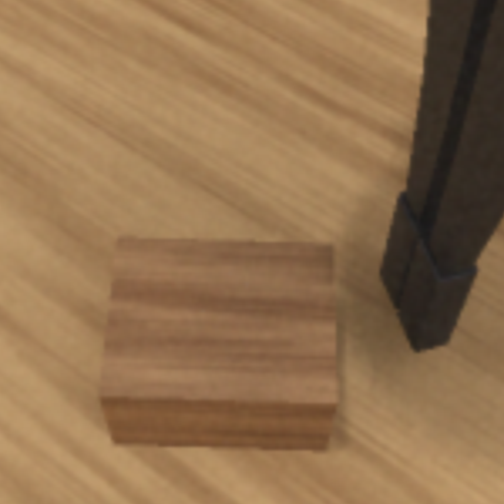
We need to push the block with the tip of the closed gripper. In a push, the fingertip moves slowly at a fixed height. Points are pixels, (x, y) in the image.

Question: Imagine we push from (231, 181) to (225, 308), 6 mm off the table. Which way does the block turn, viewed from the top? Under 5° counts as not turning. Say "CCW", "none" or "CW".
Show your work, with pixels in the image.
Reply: In the image, it goes mostly down.
The center of mass is at (222, 345). Projected to the push's height, it's at (223, 357).
The push's line passes through the center of mass.
Pushing down, through the center of mass, slides it with almost no turn.
Answer: none
